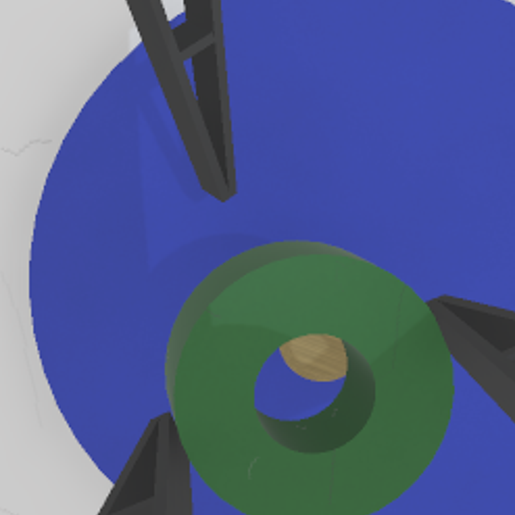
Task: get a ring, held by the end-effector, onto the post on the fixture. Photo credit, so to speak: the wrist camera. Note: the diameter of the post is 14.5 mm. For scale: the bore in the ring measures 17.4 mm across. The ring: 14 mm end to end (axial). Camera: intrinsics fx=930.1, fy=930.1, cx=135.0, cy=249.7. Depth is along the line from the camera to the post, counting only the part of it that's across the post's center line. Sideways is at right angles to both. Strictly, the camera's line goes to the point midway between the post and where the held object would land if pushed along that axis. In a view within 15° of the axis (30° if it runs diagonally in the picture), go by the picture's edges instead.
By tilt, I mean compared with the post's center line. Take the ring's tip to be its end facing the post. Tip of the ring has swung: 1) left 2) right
1
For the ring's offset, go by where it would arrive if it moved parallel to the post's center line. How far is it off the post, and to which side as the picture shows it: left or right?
6.4 mm to the left
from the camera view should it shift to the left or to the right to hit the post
to the right
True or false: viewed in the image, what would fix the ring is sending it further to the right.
True
